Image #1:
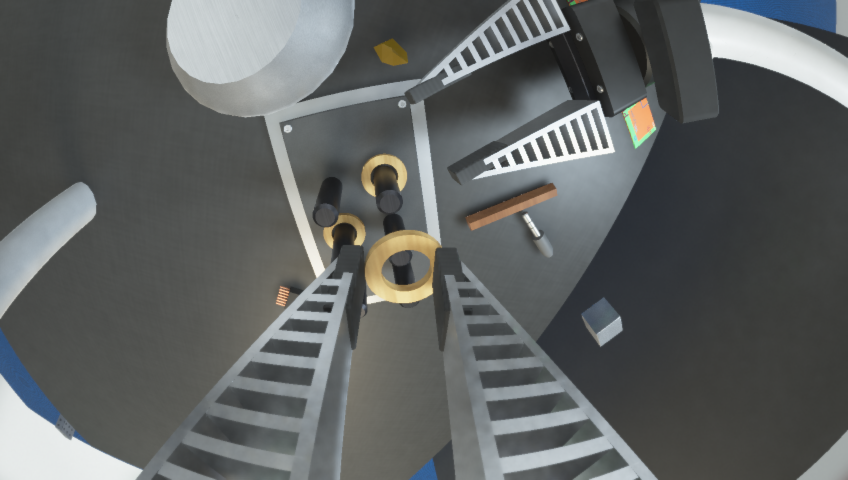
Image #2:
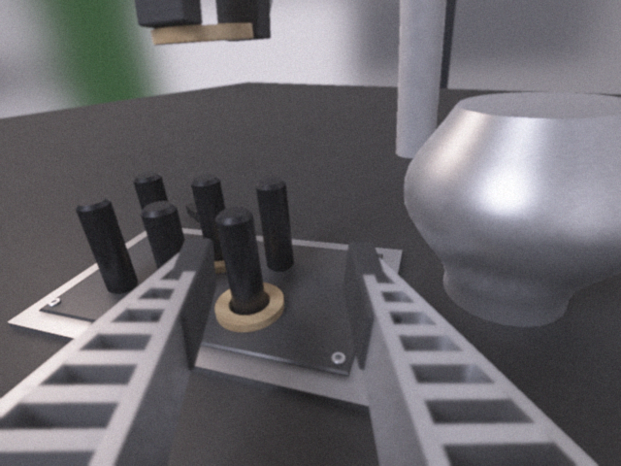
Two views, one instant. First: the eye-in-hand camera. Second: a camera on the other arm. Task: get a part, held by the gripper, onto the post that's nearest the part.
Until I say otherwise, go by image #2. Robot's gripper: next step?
It's lined up and straight, so slide it straight on.
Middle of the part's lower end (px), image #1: (405, 265)
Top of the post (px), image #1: (389, 203)
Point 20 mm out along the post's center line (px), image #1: (393, 219)
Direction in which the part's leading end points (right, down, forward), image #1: [-0.19, -0.50, 0.84]
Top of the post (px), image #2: (233, 212)
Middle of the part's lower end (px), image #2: (204, 41)
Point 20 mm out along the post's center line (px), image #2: (225, 165)
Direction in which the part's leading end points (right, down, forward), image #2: [0.07, 0.88, 0.47]
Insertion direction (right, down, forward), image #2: [0.07, 0.88, 0.46]
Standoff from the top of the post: 6.33 cm
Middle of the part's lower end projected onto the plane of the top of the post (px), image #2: (235, 213)
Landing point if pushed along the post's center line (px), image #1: (390, 201)
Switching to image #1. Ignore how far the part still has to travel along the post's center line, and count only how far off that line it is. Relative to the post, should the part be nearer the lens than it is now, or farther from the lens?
Farther
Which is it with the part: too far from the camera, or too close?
Too close to the camera, 1.1 mm.
